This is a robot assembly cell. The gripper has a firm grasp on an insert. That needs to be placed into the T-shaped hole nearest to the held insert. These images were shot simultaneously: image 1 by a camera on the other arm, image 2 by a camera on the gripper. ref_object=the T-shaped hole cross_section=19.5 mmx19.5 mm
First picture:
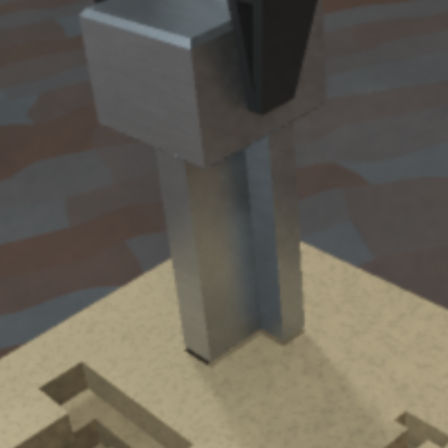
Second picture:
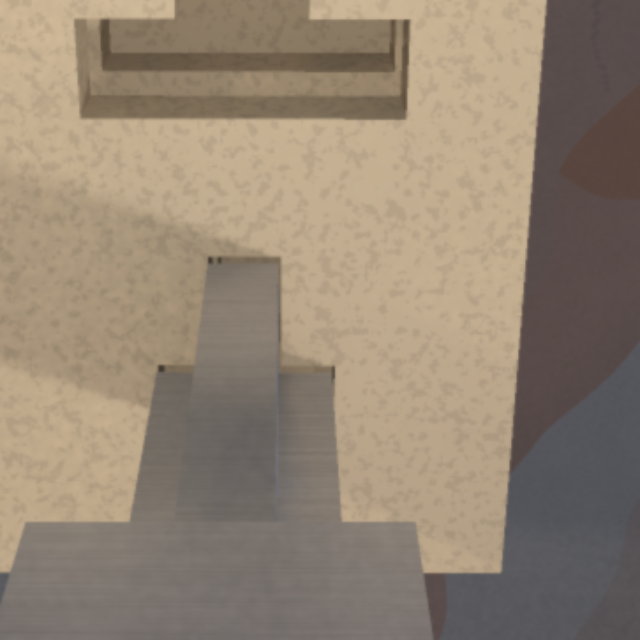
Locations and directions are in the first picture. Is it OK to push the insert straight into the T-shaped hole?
Yes. It's lined up and straight, so slide it straight in.
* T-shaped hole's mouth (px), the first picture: (234, 334)
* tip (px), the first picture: (234, 334)
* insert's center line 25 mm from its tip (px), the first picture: (222, 226)
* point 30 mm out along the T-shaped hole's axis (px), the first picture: (219, 203)
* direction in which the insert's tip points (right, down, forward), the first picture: [0.16, 0.80, 0.57]
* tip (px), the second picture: (244, 337)
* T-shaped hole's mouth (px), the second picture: (245, 337)
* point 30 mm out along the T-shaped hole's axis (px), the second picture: (233, 515)
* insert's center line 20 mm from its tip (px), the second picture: (237, 447)
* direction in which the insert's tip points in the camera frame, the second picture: [0.00, -0.36, 0.93]
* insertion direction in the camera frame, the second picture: [0.00, -0.36, 0.93]
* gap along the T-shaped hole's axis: 0.2 mm
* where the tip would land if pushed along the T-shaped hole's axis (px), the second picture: (244, 336)
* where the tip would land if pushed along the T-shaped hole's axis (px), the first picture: (234, 334)
